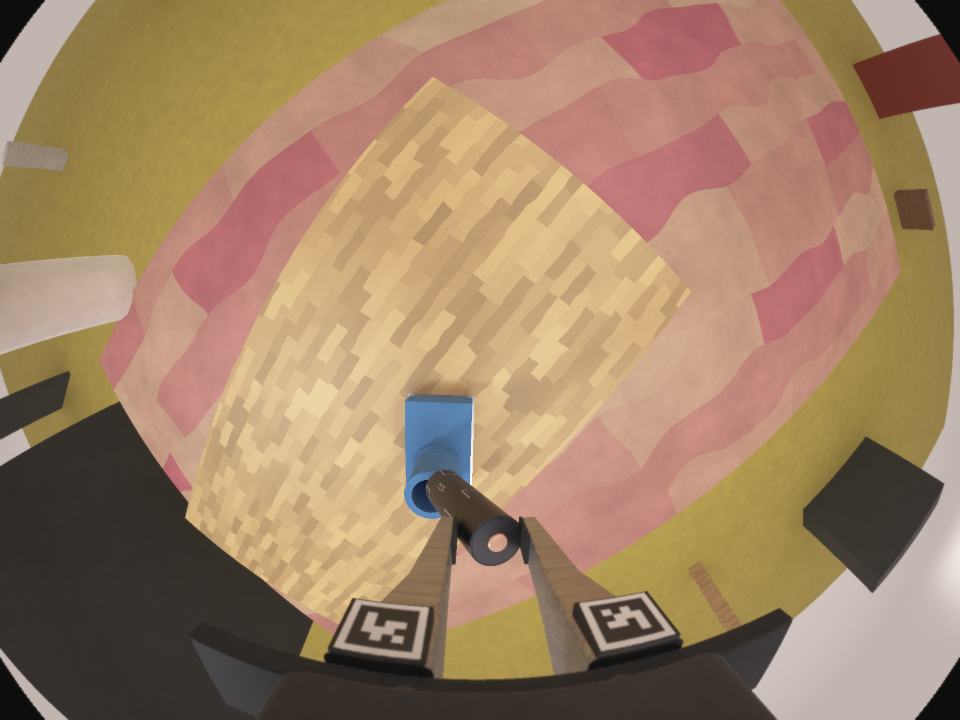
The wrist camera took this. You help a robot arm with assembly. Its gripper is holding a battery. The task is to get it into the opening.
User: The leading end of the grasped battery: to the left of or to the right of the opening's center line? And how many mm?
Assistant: Right, 6.8 mm
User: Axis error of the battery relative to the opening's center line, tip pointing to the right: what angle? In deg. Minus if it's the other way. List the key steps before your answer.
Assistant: Tip at (444, 488)
50 mm back along its center line: (477, 522)
If it were straight, that would be at (435, 537)
The difference has a component of 37.3 px to the right
At about 2.46 px/mm, that's 37.3 / 2.46 = 15.2 mm
Its tail end leans asin(15.2 / 50) = 18° that way, so its tip points to the left
So: -18
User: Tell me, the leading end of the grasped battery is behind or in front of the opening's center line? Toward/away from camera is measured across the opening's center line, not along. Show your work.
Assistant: Tip at (444, 488), opening at (430, 496)
Gap along the axis ≈ 9.2 mm
Pushed straight in, it lands at (445, 481)
Its miss has a component of 18.3 px toward the viewer
Scale that way ≈ 1.56 px/mm
Offset = 18.3 / 1.56 = 11.7 mm
So: In front
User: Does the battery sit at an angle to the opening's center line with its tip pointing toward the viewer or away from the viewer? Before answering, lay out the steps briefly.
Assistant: Tip at (444, 488)
50 mm back along its center line: (477, 522)
If it were straight, that would be at (435, 537)
The difference has a component of 18.8 px toward the viewer
At about 2.03 px/mm, that's 18.8 / 2.03 = 9.3 mm
Its tail end leans asin(9.3 / 50) = 11° that way, so its tip points away from the viewer
So: Away
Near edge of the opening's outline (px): (433, 480)
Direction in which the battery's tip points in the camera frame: [-0.36, 0.05, 0.93]
